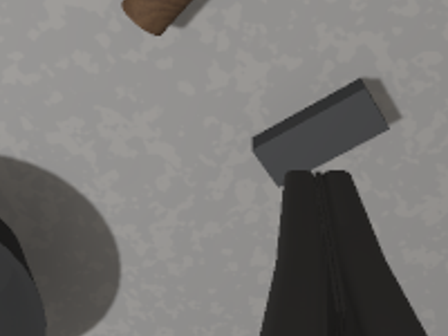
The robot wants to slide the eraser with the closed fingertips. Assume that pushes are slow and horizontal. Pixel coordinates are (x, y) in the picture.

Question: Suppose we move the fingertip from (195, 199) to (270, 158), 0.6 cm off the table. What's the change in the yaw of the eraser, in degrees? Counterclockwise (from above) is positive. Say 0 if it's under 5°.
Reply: 0
